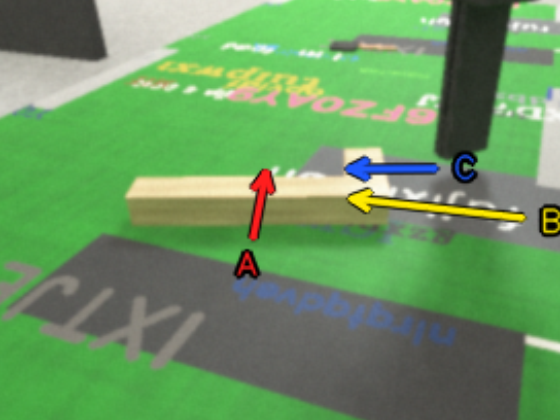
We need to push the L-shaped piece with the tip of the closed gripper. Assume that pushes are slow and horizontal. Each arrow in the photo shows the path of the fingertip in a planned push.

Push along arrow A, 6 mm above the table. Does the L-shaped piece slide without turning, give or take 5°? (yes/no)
no

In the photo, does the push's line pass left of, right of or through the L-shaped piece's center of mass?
Left of it

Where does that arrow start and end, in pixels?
From [253, 237] to [265, 173]
